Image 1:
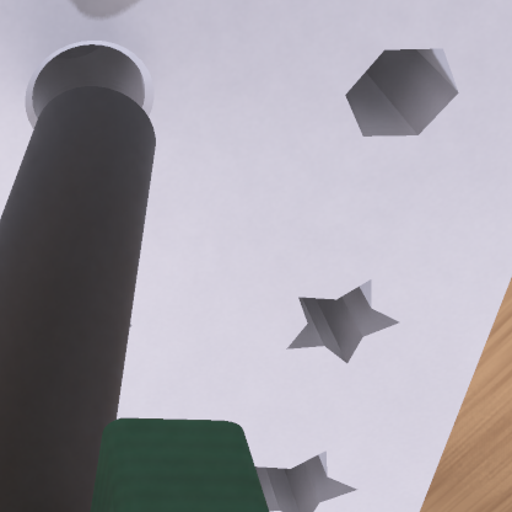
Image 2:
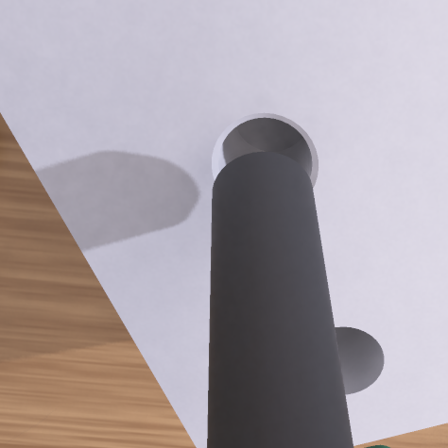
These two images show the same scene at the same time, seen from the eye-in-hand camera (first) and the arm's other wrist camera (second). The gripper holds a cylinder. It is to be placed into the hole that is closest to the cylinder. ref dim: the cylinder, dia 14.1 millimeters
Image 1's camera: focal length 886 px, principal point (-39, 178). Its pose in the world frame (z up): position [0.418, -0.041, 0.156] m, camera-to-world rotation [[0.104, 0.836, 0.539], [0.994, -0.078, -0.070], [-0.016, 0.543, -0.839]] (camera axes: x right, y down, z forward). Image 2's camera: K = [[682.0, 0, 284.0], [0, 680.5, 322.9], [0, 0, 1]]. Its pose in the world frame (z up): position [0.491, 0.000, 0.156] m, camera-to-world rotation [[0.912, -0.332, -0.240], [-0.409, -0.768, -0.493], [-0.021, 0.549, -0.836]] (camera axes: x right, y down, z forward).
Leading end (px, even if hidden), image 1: (96, 131)
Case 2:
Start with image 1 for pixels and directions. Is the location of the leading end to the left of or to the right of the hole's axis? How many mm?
0.0 mm
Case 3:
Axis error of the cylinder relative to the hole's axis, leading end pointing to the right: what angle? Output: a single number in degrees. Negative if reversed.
13
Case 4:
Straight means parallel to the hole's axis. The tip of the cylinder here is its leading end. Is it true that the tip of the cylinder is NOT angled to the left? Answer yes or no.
yes
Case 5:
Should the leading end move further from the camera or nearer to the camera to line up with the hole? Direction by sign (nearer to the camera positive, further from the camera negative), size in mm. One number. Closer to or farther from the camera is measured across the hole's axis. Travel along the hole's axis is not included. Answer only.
-0.1
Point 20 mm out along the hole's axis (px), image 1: (108, 187)
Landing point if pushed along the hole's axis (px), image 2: (264, 167)
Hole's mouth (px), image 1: (89, 99)
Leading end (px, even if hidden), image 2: (262, 187)
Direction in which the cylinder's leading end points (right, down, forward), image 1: [0.25, -0.53, 0.81]
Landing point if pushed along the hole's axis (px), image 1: (89, 99)
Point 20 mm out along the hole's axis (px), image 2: (257, 222)
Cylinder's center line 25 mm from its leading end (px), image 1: (63, 261)
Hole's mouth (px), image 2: (265, 166)
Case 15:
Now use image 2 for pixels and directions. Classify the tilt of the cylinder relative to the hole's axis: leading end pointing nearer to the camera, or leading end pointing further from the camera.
Nearer
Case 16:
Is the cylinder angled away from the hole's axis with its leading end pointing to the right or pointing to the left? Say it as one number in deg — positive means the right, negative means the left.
-6
